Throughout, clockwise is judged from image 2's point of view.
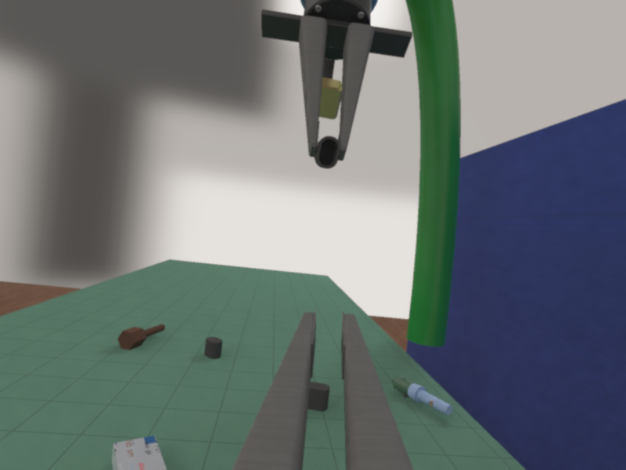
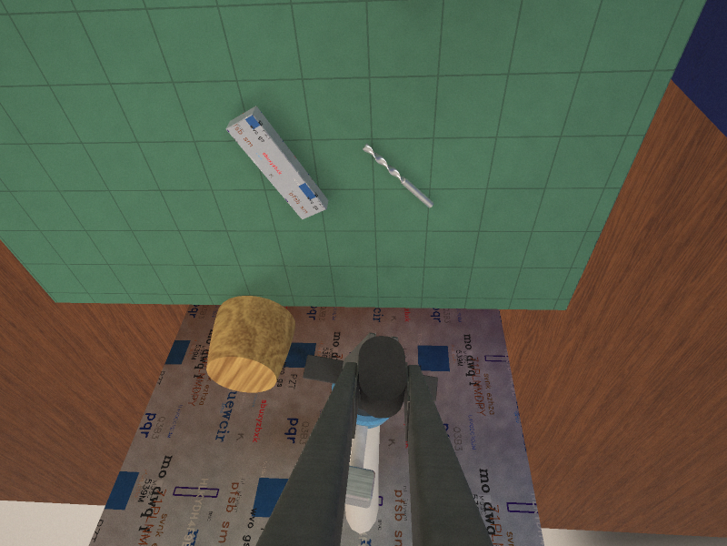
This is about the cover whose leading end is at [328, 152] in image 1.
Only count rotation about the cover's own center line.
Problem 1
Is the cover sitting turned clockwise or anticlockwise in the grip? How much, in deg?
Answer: anticlockwise, 4°
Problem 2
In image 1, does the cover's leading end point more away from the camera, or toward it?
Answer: toward
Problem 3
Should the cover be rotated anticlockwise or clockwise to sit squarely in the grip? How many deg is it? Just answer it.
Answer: clockwise, 4°
